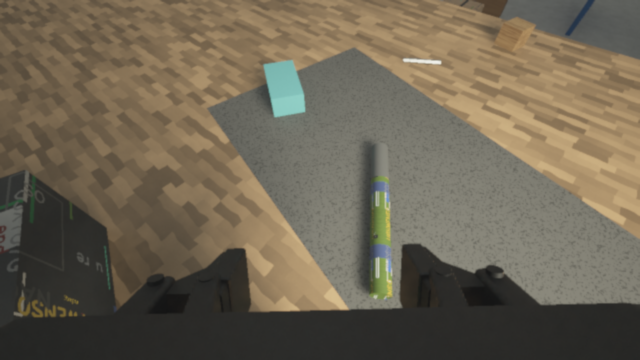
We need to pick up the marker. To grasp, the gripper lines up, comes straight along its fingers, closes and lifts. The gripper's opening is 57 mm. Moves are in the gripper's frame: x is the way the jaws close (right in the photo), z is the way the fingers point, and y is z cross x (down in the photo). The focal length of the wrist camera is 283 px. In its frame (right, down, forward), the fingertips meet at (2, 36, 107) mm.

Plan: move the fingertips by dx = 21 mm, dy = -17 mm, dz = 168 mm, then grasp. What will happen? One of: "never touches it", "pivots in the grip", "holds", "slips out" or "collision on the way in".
collision on the way in
